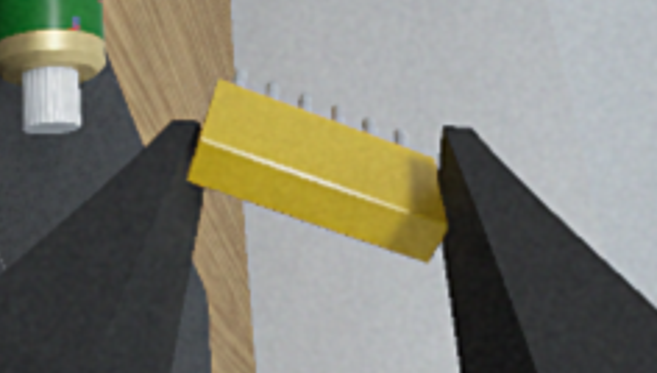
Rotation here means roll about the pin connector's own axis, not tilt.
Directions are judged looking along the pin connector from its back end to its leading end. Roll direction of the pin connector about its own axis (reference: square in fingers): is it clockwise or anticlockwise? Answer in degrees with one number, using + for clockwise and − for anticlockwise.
20.6

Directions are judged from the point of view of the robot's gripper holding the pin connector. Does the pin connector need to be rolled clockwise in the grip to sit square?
no

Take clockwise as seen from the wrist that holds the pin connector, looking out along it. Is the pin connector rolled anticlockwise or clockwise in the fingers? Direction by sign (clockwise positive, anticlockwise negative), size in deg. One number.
20.6

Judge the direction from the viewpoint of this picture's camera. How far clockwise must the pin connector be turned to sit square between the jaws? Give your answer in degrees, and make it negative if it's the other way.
-20.6
